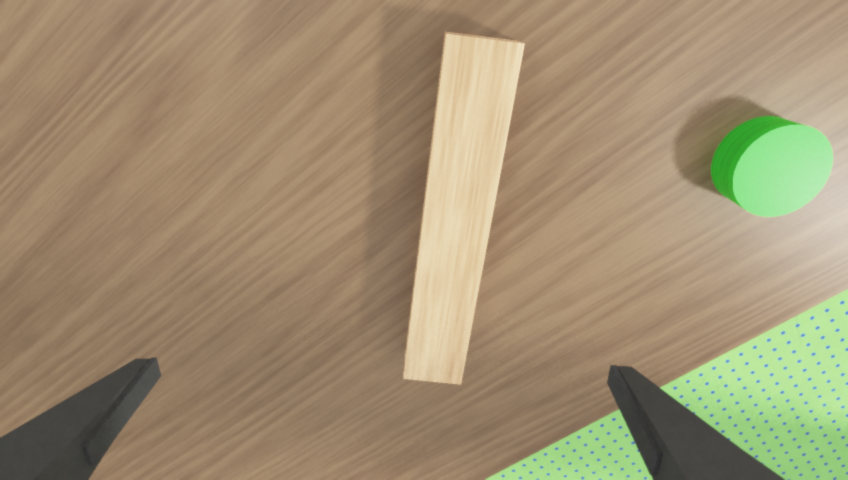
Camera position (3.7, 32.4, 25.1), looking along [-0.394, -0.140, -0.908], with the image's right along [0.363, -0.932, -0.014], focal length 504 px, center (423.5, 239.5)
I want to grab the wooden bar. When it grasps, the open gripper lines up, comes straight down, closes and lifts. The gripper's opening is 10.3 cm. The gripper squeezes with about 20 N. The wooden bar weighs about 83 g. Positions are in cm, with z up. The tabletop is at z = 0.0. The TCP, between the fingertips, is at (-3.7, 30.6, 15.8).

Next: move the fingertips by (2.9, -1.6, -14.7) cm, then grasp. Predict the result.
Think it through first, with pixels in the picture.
Open fingertips: (353, 132) and (570, 135)
Their height above the table: 1.1 cm
Way in: clear.
The fingers overlap it by 1.2 cm from their tips.
Width at the pads: 3.3 cm
Once gripped, the pads press on it about 5° from head-on.
Weight: about 83 g
Center of mass: (453, 227), 4.9 cm horizontally from the middle of where it's gripped
The pads can hold that.
Answer: It's held firmly, and lifts cleanly.
